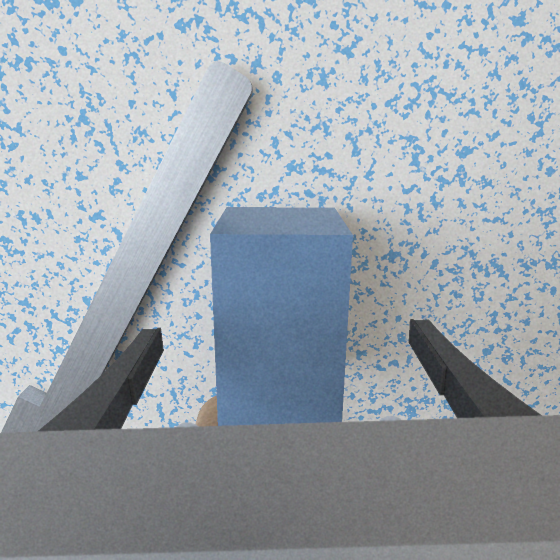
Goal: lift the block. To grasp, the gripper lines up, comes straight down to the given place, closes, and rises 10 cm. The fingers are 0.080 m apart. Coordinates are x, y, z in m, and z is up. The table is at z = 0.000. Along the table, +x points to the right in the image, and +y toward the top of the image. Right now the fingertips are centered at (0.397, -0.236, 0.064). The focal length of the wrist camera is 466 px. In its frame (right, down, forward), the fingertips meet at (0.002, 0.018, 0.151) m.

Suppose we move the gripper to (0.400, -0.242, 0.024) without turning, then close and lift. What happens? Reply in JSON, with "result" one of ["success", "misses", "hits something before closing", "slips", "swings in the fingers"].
{"result": "success"}
